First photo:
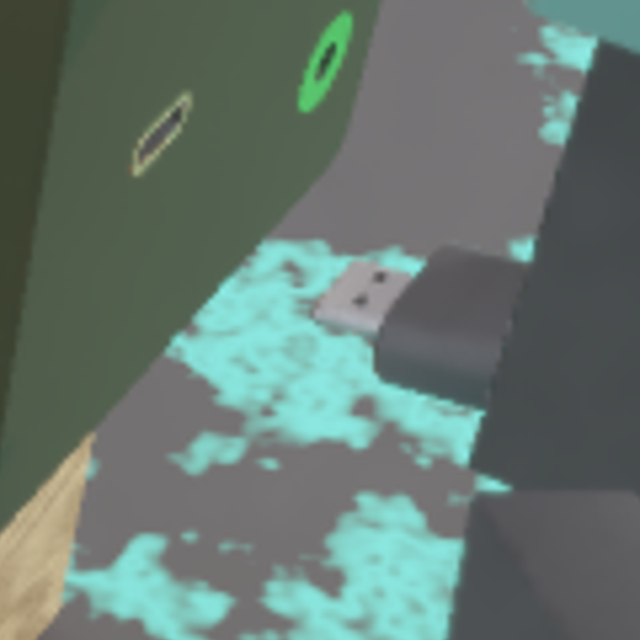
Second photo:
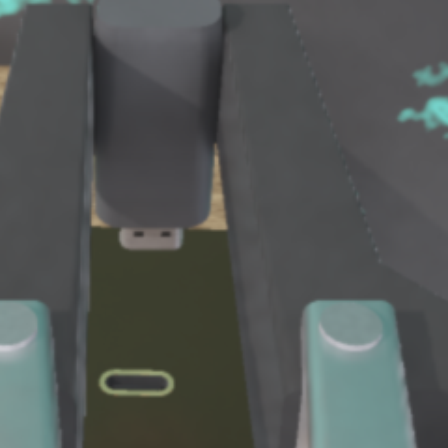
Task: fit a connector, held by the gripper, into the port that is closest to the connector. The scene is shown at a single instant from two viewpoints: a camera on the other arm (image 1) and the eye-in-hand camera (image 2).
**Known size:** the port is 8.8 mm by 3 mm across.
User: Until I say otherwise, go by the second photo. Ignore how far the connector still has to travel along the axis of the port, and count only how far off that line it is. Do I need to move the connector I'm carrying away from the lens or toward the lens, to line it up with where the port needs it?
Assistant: I need to move it toward the lens.

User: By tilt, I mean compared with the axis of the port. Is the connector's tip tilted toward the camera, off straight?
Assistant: No.

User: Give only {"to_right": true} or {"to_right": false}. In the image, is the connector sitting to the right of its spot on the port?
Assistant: {"to_right": true}
